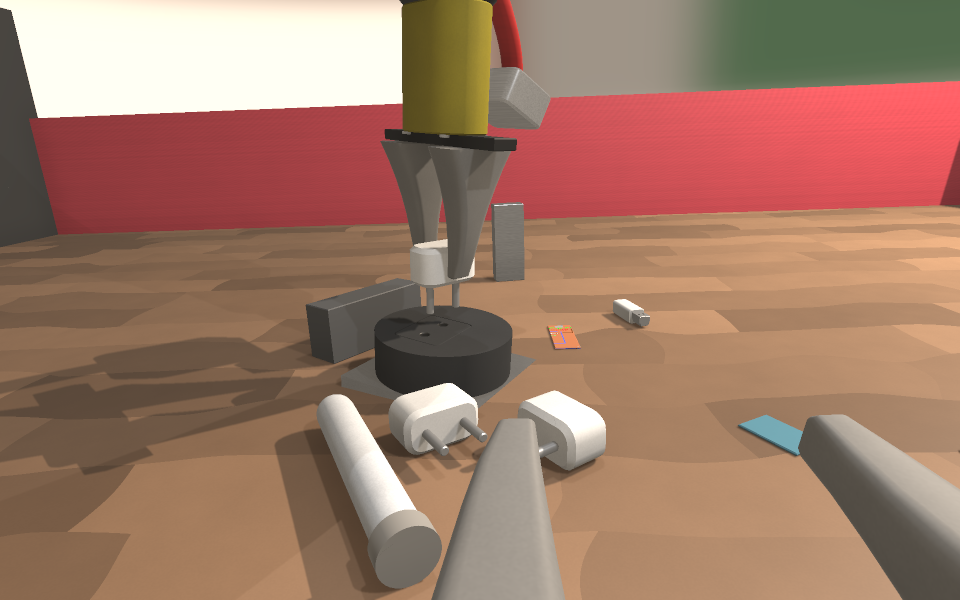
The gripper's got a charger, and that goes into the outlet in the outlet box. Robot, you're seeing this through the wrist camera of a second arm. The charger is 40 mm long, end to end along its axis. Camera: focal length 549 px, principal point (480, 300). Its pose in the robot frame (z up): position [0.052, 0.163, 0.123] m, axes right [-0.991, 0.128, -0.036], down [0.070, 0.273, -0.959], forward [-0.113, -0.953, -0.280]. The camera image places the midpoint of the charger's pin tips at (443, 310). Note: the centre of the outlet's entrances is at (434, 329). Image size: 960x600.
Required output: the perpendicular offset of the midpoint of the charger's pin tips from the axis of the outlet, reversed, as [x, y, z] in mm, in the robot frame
[5.8, 7.9, 0.0]
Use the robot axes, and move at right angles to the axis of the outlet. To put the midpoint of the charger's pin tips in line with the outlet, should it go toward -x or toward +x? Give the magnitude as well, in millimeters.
+x, 5.8 mm
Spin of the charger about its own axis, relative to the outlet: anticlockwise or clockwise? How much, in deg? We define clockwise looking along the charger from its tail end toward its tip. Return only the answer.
Clockwise, 19°
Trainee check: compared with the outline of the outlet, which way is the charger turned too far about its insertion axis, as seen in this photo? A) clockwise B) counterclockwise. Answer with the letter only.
A
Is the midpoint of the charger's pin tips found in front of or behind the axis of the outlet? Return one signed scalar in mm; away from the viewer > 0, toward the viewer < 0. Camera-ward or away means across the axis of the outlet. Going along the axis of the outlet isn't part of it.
8.2
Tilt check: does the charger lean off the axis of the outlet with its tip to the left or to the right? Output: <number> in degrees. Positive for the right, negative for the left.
1
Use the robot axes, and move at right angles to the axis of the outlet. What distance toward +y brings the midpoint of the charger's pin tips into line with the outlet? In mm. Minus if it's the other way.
7.9
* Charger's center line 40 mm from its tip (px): (442, 244)
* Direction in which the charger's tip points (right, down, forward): [-0.01, 0.95, 0.31]
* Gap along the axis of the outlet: 9.1 mm
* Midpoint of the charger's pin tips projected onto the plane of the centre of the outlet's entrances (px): (443, 324)
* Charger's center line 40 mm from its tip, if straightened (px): (444, 244)
